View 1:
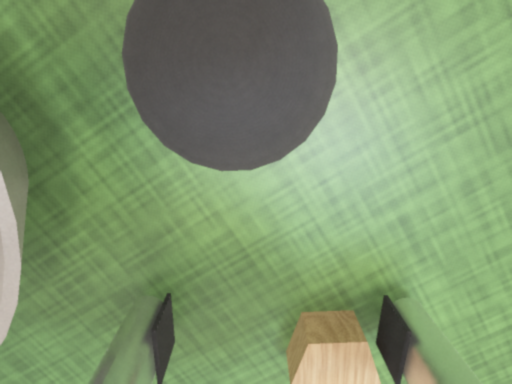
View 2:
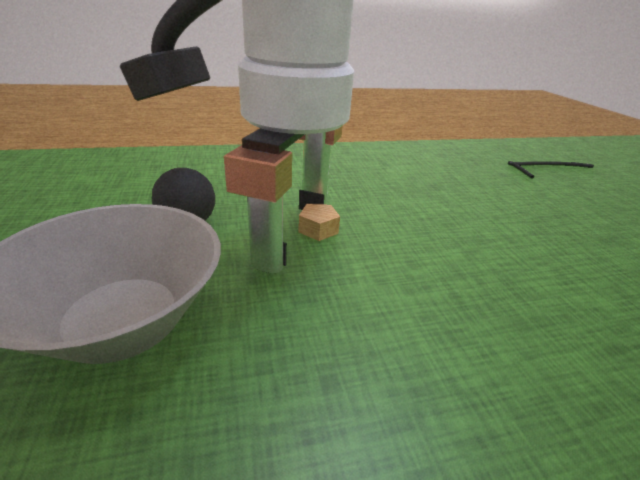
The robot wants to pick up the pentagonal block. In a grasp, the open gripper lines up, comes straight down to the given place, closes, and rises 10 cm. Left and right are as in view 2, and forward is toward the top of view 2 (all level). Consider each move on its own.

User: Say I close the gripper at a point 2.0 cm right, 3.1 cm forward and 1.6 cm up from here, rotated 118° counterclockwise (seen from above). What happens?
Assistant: The fingers miss it, and close on air.

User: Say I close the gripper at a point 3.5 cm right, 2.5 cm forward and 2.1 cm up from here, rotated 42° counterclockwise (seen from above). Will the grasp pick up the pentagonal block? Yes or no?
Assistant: No

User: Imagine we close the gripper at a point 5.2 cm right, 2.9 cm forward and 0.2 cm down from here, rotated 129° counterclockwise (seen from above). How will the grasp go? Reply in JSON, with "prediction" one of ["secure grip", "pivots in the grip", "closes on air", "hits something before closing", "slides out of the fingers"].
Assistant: {"prediction": "hits something before closing"}

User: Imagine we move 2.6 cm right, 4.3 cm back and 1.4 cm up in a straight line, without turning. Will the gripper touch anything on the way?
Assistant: Yes

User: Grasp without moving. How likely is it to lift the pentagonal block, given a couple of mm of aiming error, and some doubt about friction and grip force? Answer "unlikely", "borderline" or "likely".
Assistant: likely

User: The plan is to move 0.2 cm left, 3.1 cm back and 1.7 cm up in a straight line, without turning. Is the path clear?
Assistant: No.
